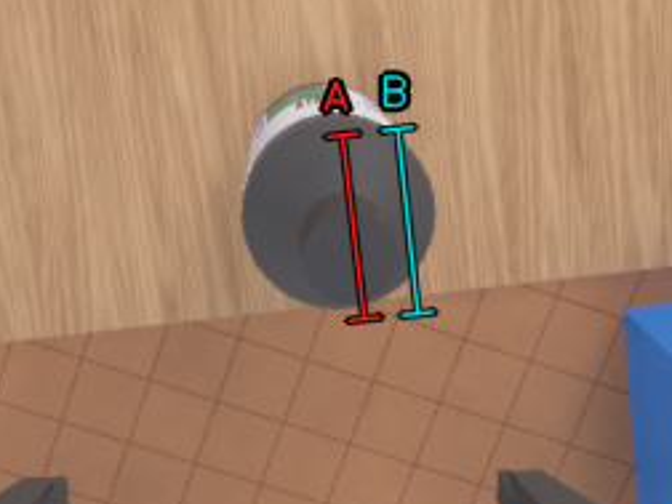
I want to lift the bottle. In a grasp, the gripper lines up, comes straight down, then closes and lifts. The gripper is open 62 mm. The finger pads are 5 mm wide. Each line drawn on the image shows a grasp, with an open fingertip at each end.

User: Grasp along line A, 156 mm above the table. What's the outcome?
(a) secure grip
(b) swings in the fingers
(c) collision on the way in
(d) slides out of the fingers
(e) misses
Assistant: a
